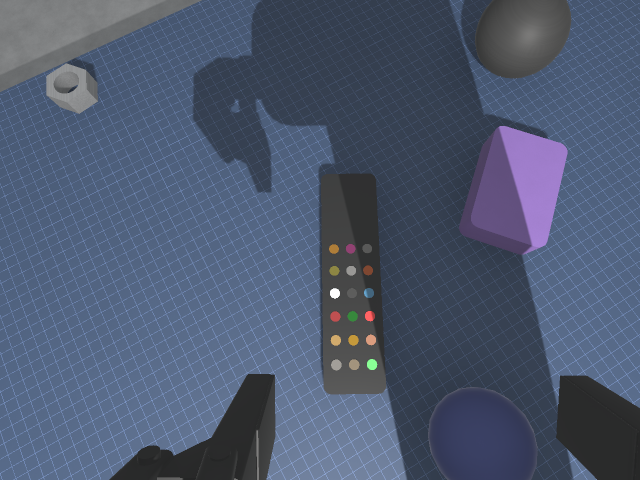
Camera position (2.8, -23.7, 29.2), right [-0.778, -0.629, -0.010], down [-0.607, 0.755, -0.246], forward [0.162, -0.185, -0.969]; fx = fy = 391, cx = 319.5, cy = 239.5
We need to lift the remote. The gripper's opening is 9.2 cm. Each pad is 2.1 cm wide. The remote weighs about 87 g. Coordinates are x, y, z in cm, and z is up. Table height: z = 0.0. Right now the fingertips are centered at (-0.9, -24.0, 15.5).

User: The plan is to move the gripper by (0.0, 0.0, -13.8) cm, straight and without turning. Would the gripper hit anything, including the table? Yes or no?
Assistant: Yes

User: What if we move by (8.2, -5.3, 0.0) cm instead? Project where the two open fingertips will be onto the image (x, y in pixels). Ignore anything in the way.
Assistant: (202, 147) and (440, 147)

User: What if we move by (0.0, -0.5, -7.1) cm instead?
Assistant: (299, 373) and (481, 374)

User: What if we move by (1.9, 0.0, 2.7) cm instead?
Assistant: (209, 375) and (556, 376)

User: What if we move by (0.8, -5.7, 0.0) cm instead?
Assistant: (361, 257) and (620, 257)

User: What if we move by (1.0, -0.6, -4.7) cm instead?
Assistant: (278, 361) and (483, 362)

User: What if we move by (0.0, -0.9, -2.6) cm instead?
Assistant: (297, 375) and (530, 376)
